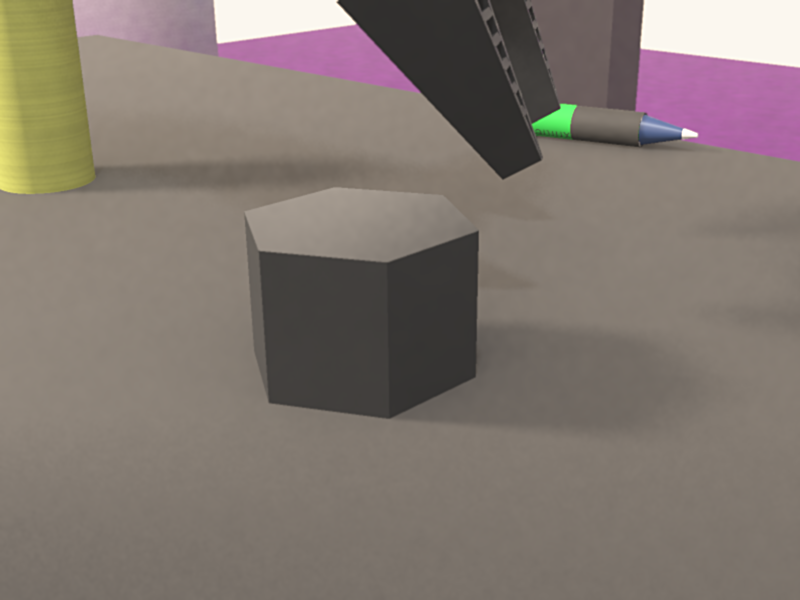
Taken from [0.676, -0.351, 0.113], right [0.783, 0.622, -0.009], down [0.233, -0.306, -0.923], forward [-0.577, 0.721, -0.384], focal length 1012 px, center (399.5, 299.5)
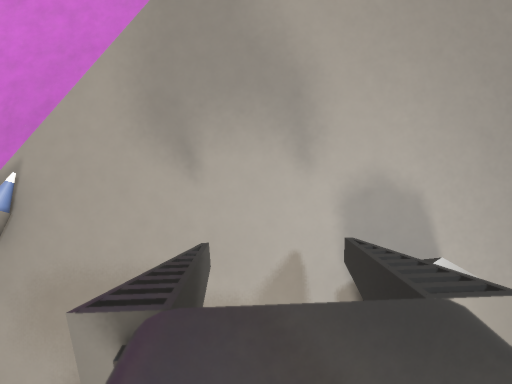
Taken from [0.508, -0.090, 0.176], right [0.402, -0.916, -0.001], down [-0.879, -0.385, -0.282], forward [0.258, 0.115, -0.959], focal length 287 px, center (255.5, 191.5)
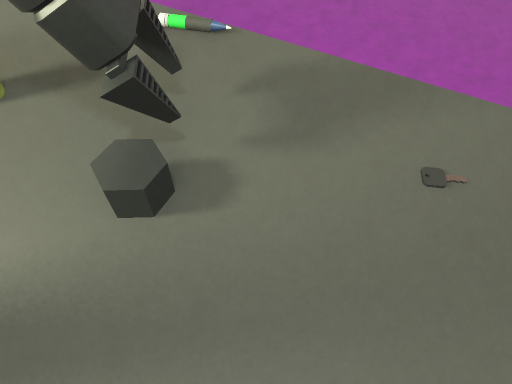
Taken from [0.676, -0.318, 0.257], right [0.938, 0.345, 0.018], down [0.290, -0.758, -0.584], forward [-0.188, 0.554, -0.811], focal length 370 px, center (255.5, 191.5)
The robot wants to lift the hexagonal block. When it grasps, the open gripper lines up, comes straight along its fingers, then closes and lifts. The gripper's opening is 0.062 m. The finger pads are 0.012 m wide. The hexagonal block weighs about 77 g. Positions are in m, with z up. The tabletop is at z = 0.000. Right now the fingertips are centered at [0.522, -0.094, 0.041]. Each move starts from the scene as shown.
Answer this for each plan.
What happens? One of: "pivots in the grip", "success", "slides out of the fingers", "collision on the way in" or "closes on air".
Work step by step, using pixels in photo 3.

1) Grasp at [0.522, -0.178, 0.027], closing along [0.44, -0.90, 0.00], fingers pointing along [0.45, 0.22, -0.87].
Open fingertips: [133, 143] and [125, 204]
Their height above the table: 0.027 m
Way in: clear.
The fingers overlap it by 0.016 m from their tips.
Width at the pads: 0.051 m
Once gripped, the pads press on it head-on.
Weight: about 77 g
Center of mass: [134, 178]
The pads can hold that.
Answer: success

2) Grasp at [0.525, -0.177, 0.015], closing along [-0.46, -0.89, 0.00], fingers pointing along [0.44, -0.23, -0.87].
Open fingertips: [103, 202] and [168, 162]
Their height above the table: 0.015 m
Way in: clear.
The fingers overlap it by 0.030 m from their tips.
Width at the pads: 0.054 m
Once gripped, the pads press on it about 5° from head-on.
Weight: about 77 g
Center of mass: [134, 178]
The pads can hold that.
Answer: success
